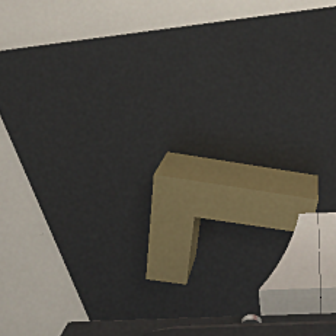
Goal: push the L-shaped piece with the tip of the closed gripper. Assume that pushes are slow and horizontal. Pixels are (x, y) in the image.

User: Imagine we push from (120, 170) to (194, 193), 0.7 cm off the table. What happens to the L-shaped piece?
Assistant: It slides along with almost no turn.
